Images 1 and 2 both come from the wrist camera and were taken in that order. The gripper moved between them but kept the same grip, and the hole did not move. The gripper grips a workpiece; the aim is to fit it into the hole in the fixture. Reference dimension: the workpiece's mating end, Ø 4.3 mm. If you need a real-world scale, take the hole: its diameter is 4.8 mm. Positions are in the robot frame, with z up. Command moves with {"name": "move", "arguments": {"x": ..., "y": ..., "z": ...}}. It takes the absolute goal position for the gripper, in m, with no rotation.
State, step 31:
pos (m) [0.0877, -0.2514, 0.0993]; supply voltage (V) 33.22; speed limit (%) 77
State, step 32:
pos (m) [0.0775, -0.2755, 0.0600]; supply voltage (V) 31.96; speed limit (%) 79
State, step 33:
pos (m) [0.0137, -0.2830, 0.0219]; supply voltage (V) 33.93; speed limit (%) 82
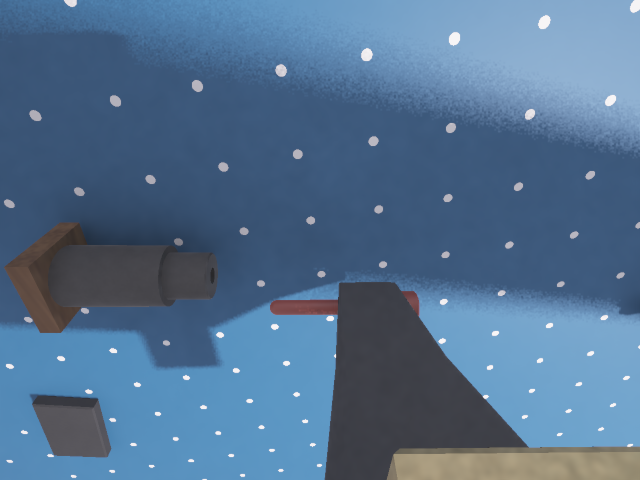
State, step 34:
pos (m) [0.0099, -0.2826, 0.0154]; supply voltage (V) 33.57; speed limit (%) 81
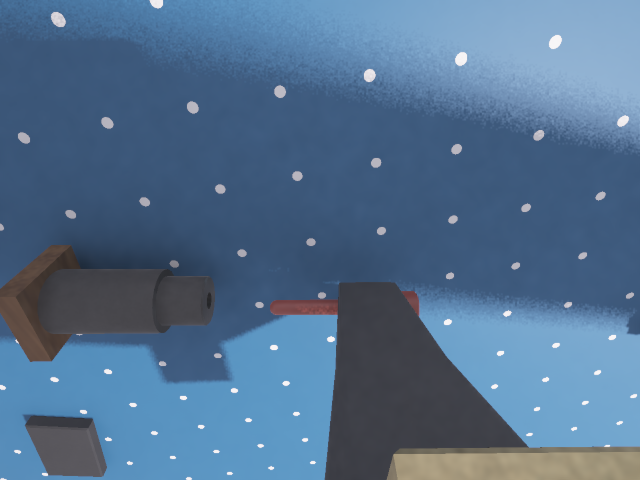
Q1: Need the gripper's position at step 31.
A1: [0.0877, -0.2514, 0.0993]
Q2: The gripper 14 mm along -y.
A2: {"name": "move", "arguments": {"x": 0.0099, "y": -0.2966, "z": 0.0154}}
